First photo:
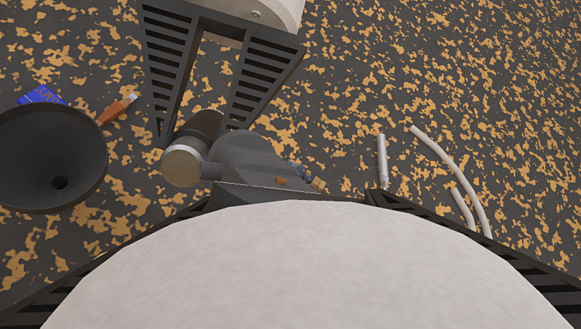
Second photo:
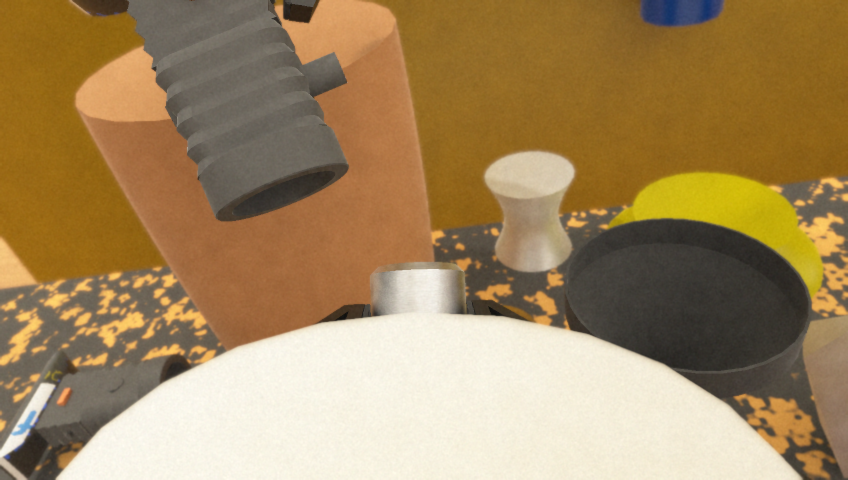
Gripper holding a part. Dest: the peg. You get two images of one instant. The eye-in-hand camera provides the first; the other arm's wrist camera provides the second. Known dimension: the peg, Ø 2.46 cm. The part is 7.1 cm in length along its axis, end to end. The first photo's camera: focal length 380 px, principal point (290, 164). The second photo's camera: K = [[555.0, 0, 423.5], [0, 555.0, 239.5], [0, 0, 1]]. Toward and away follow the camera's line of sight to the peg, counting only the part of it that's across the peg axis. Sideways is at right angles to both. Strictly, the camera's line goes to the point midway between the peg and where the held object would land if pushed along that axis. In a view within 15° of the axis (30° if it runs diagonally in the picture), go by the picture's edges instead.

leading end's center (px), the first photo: (240, 162)
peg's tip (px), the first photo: (180, 167)
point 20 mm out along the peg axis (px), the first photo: (169, 182)
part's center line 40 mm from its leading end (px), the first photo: (268, 191)
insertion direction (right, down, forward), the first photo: [0.00, -0.34, 0.94]
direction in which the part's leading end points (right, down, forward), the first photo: [-0.39, -0.30, 0.87]
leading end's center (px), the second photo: (285, 193)
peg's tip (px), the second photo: (417, 266)
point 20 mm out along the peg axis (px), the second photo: (414, 191)
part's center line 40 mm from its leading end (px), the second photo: (217, 37)
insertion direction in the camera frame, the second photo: [0.04, 0.99, -0.16]
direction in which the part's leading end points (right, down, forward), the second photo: [0.40, 0.92, -0.02]
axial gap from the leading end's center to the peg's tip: 16.1 mm
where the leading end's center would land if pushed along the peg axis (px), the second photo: (284, 262)
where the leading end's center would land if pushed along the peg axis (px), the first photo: (243, 151)

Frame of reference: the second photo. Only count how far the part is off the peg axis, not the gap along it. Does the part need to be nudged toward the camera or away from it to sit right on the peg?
Away from it

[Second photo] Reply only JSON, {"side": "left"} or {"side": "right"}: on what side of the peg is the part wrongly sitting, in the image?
{"side": "left"}

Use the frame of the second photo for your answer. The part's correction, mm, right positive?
31.9 mm

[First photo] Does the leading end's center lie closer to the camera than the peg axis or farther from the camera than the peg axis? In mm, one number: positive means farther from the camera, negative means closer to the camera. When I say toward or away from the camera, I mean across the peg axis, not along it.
-25.3

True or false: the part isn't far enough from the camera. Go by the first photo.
True
